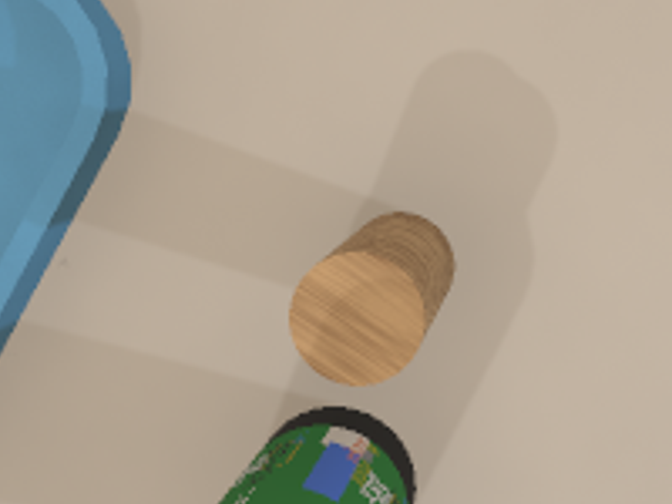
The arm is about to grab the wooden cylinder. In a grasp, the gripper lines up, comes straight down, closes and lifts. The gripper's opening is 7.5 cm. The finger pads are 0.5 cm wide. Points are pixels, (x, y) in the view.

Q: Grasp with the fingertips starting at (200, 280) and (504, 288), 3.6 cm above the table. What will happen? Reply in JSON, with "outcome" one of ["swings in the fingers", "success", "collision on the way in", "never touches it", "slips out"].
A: {"outcome": "success"}
